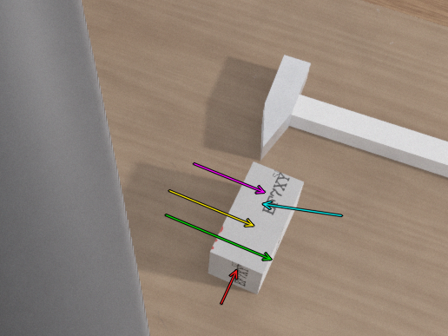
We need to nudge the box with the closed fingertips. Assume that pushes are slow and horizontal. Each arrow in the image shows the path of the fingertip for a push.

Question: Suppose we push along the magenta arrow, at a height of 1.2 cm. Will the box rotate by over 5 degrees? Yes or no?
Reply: Yes
